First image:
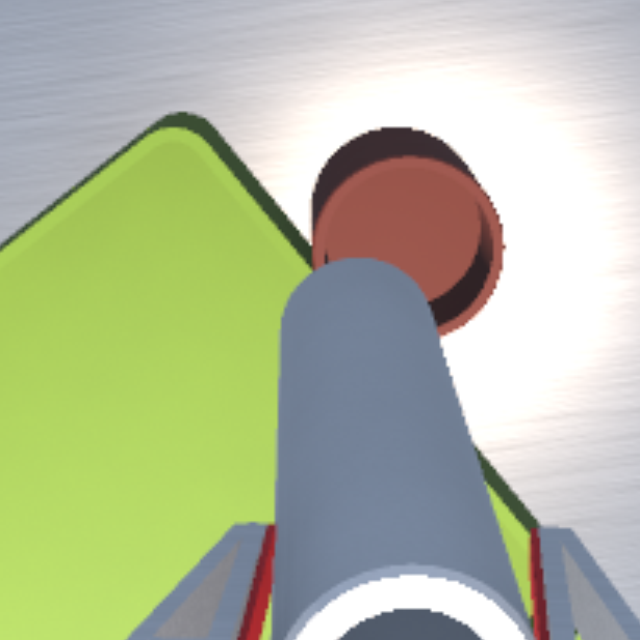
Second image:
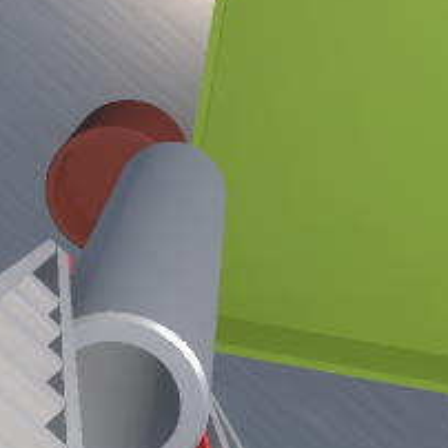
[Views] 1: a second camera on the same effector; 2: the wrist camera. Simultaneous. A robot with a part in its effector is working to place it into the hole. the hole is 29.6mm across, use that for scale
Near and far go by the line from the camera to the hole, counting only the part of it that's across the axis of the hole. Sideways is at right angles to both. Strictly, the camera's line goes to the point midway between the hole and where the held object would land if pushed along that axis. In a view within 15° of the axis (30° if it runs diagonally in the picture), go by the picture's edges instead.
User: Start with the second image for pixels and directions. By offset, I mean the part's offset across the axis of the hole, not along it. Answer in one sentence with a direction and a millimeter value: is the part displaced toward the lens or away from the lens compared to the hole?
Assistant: It is displaced 8 mm toward the lens.
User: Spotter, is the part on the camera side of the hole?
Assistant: Yes
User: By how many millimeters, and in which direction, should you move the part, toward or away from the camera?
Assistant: 8 mm away from the camera
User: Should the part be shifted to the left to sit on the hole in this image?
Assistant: Yes
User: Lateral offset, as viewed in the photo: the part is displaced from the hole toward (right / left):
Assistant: Right
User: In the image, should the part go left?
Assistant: Yes
